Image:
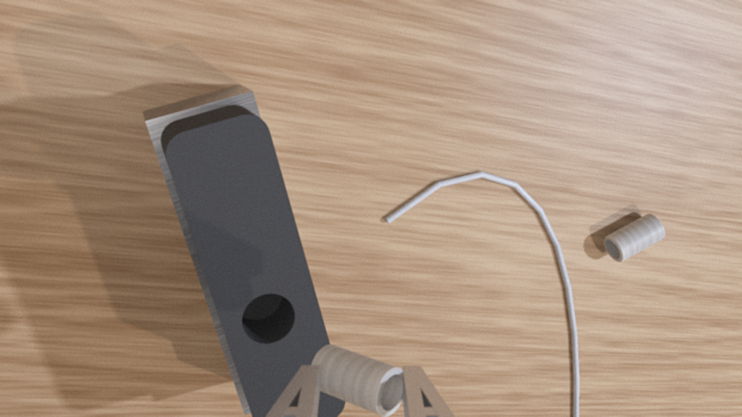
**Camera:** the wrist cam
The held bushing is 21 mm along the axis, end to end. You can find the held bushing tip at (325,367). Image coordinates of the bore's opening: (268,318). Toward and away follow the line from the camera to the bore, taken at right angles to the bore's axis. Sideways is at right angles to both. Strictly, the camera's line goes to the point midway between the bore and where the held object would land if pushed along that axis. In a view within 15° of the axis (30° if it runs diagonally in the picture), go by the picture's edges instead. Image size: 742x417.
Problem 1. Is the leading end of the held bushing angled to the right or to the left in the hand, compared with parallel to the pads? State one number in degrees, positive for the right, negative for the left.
-50
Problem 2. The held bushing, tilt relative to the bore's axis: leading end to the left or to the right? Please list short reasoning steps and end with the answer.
Leading end at (325,367)
20 mm back along its center line: (390,391)
If it were straight, that would be at (349,406)
The difference has a component of 43.8 px to the right
At about 4.47 px/mm, that's 43.8 / 4.47 = 9.8 mm
Its rear end leans asin(9.8 / 20) = 29° that way, so its leading end points to the left
So: left
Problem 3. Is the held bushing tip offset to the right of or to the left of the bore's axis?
right
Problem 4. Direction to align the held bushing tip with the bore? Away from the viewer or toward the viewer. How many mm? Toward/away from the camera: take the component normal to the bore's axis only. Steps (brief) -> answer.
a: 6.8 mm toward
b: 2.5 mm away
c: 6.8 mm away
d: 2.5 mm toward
Leading end at (325,367), bore at (268,318)
Gap along the axis ≈ 26.4 mm
Pushed straight in, it lands at (301,325)
Its miss has a component of 22.2 px away from the viewer
Scale that way ≈ 3.25 px/mm
Offset = 22.2 / 3.25 = 6.8 mm
So: a
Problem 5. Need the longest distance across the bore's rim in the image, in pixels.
54
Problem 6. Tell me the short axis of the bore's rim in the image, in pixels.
48
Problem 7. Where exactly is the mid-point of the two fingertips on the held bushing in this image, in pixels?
(361,377)
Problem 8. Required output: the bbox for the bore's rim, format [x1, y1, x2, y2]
[242, 293, 294, 343]
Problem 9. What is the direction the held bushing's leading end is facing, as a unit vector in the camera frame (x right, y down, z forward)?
[-0.78, -0.15, 0.61]
